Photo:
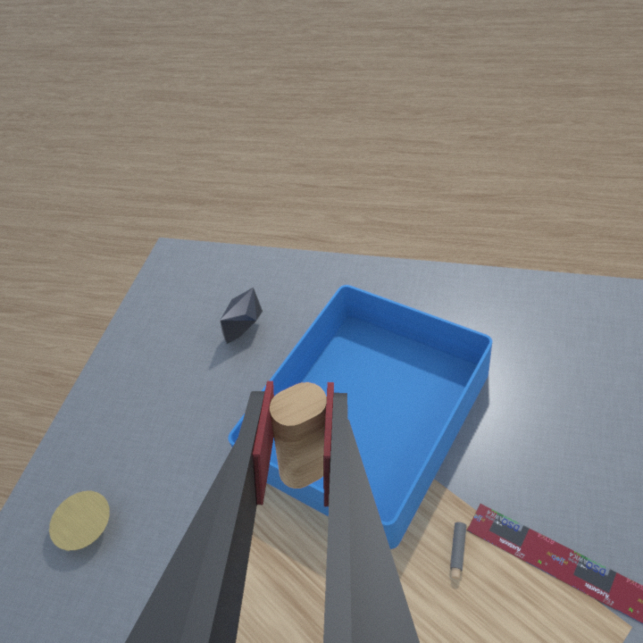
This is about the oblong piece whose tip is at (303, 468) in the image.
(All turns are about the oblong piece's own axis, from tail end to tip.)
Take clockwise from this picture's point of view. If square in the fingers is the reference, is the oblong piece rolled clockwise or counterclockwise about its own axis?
Counterclockwise
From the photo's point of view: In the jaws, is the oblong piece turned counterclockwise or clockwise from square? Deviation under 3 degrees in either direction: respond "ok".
Counterclockwise
